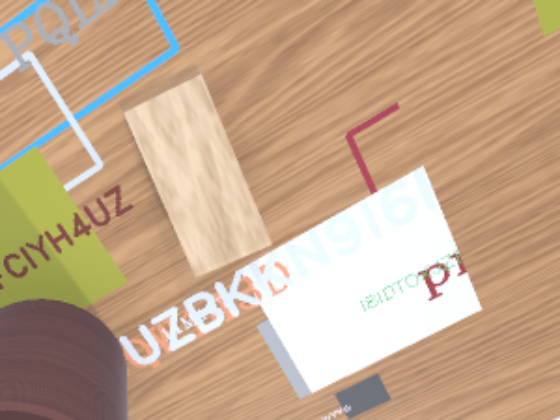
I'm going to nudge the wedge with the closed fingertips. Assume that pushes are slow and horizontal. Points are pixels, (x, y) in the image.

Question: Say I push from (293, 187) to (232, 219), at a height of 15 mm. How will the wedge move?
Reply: It slides, and turns clockwise by about 25° (seen from above).
